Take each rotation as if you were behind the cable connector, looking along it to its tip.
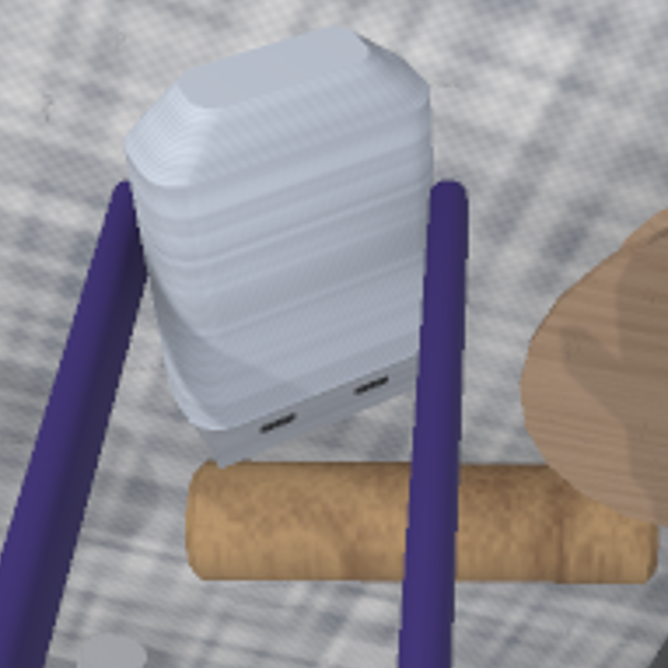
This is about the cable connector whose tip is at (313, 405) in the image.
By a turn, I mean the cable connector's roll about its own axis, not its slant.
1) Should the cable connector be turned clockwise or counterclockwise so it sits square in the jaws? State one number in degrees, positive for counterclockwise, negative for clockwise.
-31

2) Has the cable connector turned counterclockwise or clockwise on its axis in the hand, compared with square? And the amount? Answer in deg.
Counterclockwise, 31°
